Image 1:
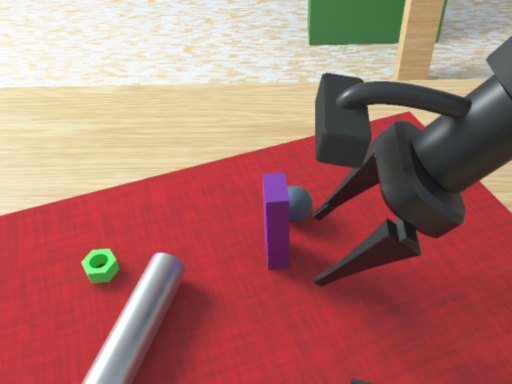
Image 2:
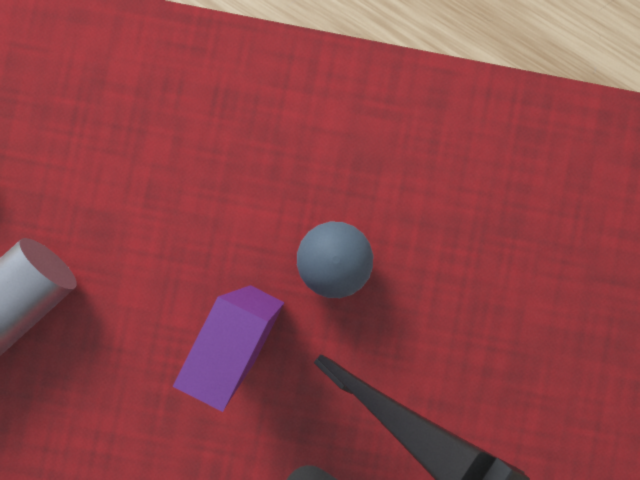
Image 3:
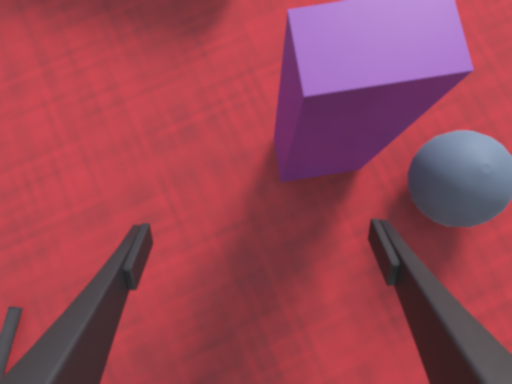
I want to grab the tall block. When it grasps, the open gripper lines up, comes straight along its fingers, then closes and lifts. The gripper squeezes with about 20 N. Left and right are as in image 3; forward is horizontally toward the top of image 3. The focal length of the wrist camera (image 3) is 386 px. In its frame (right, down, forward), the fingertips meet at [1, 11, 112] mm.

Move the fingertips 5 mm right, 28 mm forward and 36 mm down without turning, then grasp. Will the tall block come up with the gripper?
No
